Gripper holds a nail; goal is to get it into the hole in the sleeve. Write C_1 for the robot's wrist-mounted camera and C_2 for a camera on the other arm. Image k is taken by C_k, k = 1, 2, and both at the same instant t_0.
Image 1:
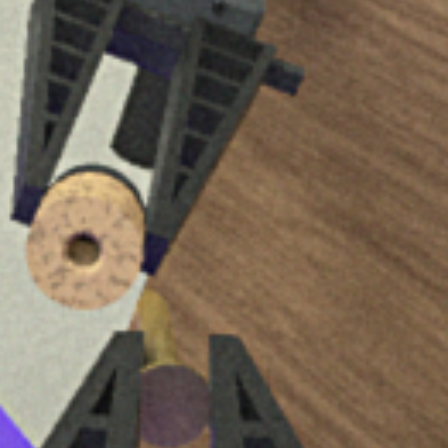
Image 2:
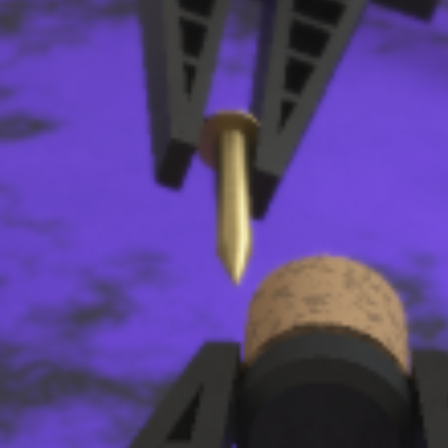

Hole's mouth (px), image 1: (83, 253)
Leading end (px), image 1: (147, 290)
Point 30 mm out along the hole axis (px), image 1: (65, 320)
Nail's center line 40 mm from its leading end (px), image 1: (167, 399)
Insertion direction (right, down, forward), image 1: [0.07, -0.09, 0.99]
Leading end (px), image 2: (235, 284)
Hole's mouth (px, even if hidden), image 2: (325, 326)
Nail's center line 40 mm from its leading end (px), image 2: (229, 145)
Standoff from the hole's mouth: 8 mm
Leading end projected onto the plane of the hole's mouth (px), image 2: (231, 316)
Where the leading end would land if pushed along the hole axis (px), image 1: (149, 273)

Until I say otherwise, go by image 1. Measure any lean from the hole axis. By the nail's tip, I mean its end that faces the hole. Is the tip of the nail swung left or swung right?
It's swung left.

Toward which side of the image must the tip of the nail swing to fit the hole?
Right

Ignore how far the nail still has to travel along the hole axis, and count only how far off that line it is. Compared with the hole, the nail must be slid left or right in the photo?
Left

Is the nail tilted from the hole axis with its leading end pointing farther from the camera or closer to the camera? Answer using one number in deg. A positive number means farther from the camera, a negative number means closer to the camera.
1

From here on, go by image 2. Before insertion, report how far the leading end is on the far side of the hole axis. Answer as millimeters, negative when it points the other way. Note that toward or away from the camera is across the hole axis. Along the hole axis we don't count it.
0
